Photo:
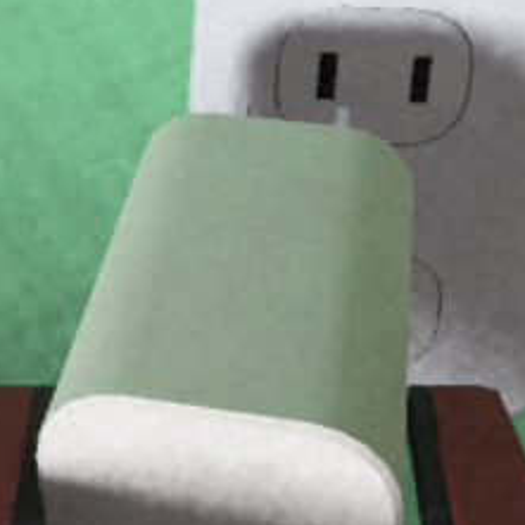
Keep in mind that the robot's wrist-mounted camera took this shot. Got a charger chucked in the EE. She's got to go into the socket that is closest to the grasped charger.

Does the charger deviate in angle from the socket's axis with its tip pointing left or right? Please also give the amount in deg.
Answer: right, 11°
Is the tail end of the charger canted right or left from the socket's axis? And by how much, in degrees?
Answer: left, 11°
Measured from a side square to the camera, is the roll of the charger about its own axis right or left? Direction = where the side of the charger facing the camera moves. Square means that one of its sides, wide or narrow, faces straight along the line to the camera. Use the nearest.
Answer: left
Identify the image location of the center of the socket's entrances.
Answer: [373, 77]
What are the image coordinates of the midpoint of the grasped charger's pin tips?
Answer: [293, 121]
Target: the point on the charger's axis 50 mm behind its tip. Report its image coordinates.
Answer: [226, 471]
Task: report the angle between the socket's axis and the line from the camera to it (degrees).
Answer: 35°
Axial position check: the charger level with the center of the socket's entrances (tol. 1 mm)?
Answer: no
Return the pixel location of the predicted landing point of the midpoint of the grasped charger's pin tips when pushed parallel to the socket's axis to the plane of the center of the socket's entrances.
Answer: [288, 82]
